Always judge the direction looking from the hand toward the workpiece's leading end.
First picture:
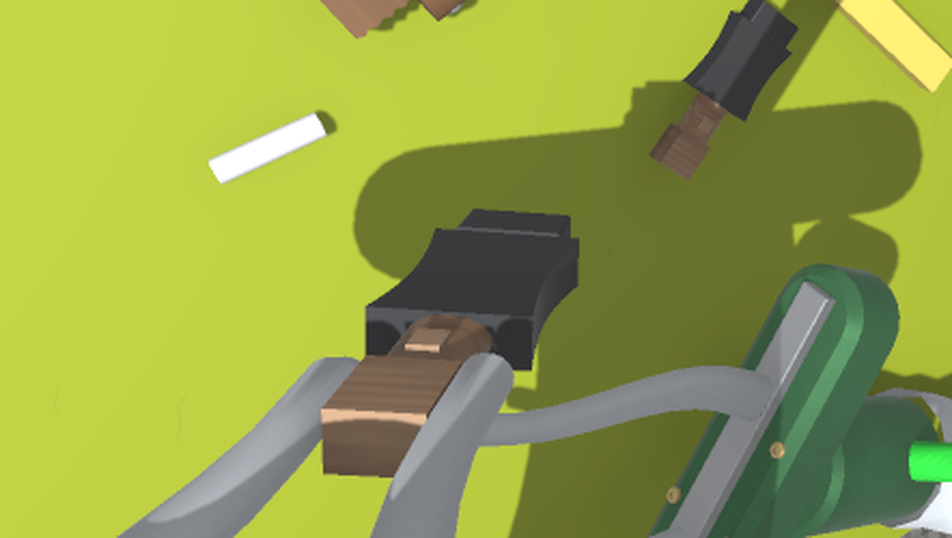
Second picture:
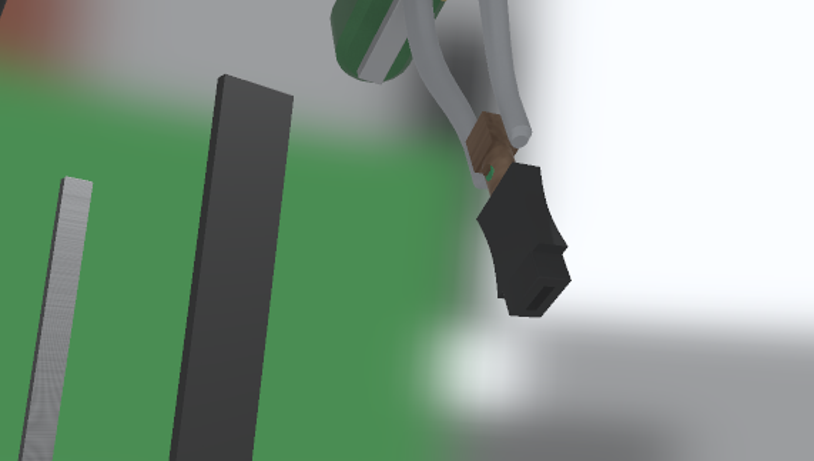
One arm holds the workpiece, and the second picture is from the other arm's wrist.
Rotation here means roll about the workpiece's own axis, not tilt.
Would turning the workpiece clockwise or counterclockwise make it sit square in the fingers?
Counterclockwise

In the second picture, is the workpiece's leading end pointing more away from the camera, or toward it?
Toward
